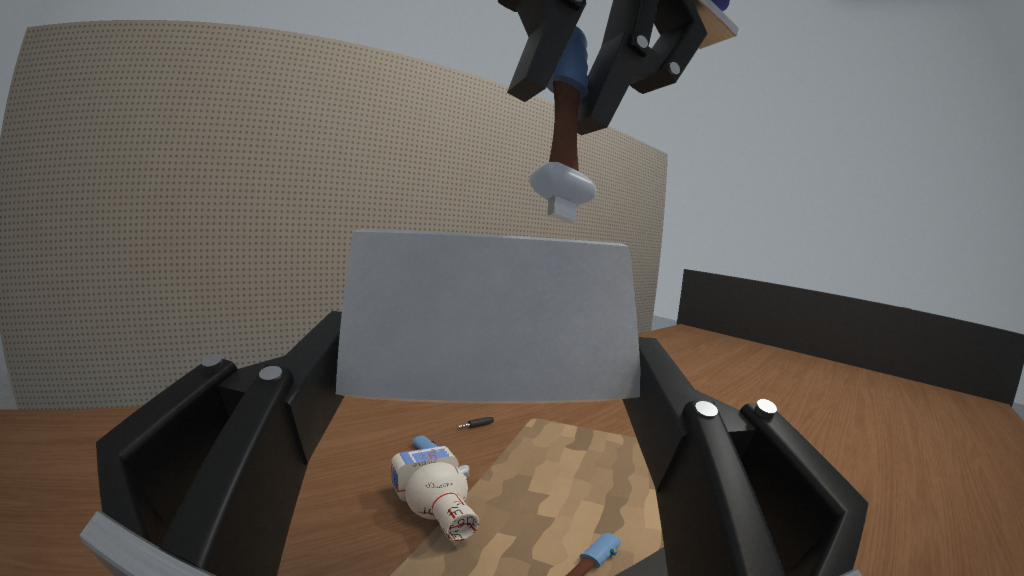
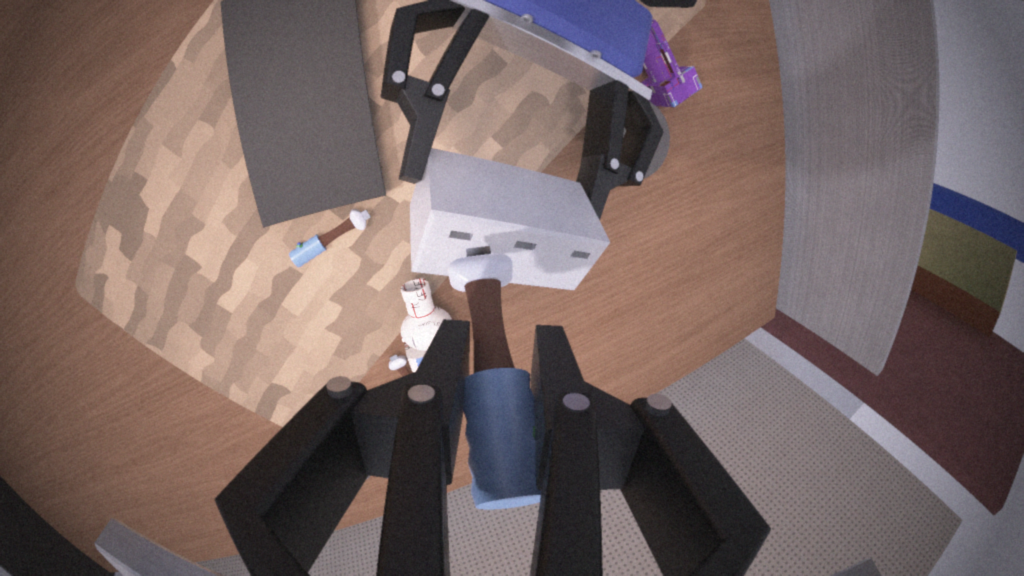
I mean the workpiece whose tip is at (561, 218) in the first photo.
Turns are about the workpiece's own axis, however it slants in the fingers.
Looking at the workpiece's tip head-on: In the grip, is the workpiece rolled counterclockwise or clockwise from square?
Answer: clockwise
